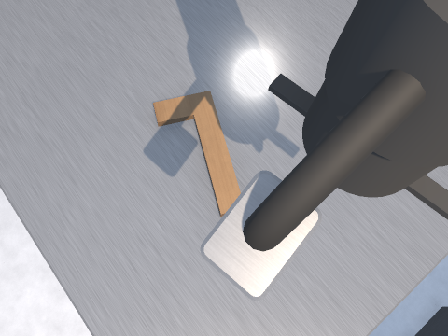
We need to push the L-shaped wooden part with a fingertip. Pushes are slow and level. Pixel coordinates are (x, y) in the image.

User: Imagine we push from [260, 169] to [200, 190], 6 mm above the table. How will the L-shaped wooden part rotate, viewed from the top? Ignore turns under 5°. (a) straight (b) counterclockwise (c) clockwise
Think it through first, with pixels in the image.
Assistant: In the image, it goes mostly left.
The center of mass is at [205, 140].
The push's line passes below the center of mass.
Pushing left, below the center of mass, turns it clockwise.
Answer: c
